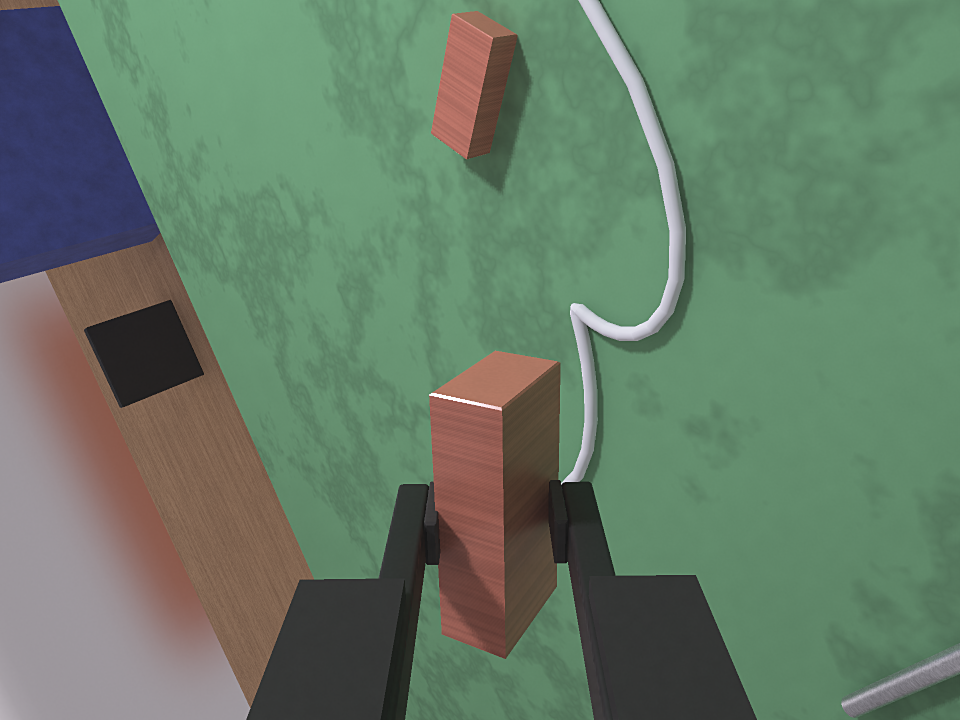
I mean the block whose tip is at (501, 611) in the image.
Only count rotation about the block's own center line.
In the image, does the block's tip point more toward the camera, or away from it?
away

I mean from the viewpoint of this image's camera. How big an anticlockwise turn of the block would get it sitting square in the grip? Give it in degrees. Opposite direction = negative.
28.7

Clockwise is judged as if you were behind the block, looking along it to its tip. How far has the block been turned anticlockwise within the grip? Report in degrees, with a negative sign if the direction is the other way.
-28.7

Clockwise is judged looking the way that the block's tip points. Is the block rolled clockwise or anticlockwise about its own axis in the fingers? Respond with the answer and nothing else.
clockwise
